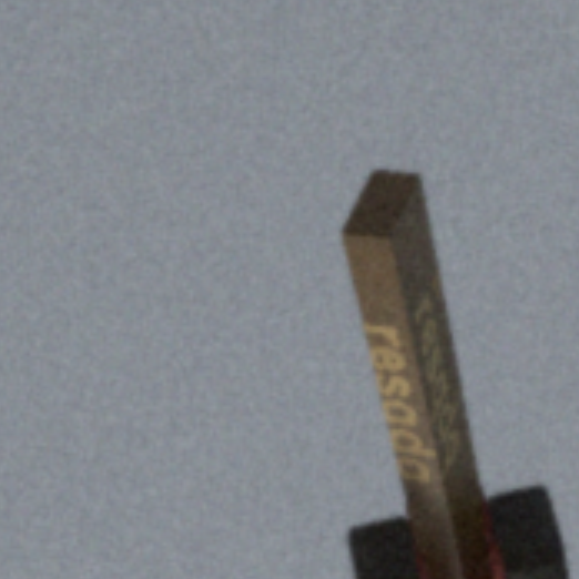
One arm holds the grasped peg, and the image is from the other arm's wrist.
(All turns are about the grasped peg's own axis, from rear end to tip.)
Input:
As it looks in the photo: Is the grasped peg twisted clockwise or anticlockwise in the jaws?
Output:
Clockwise

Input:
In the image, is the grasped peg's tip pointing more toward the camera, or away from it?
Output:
Toward
